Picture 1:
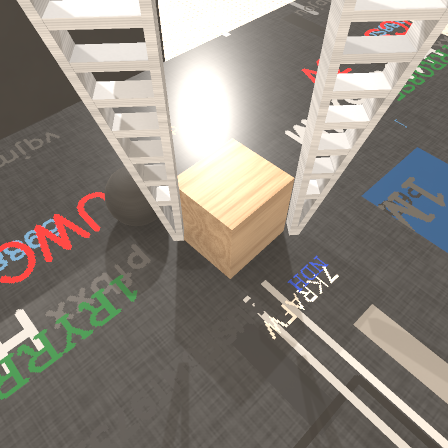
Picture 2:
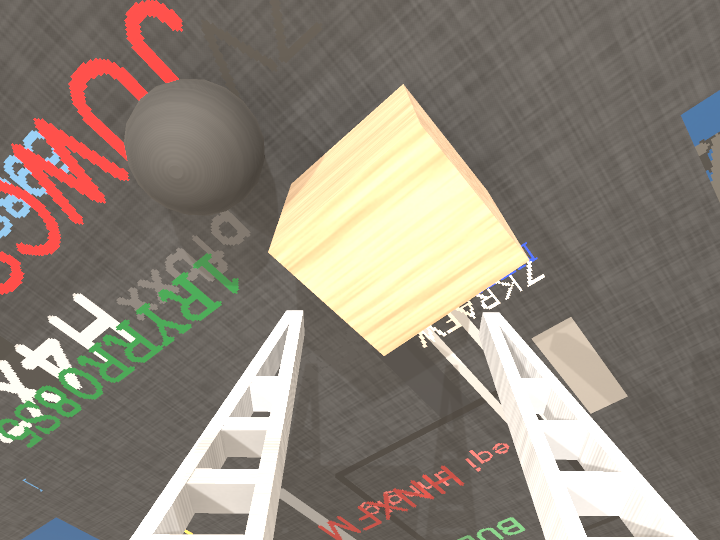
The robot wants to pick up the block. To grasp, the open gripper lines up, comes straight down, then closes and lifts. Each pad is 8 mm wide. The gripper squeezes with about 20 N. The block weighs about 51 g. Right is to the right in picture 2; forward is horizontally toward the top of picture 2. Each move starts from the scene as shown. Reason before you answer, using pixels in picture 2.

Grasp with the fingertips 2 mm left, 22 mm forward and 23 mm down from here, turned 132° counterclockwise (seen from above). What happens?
Open fingertips: (326, 154) and (432, 269)
Their height above the table: 13 mm
Way in: clear.
The fingers overlap it by 31 mm from their tips.
Width at the pads: 41 mm
Once gripped, the pads press on it head-on.
Weight: about 51 g
Center of mass: (393, 216), 4 mm horizontally from the middle of where it's gripped
The pads can hold that.
Answer: It's held firmly, and lifts cleanly.

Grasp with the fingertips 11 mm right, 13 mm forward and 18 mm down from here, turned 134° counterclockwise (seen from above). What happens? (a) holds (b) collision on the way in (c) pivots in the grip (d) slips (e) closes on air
Open fingertips: (370, 192) and (475, 299)
Their height above the table: 18 mm
Way in: a finger hits the block at (385, 223).
Answer: b

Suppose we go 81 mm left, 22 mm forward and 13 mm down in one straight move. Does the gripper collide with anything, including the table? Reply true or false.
Path of the gripper's tip: (392, 323) to (98, 230)
Height above the table: 36 mm to 24 mm
After 15 mm, a finger hits the block at (436, 318).
Answer: true
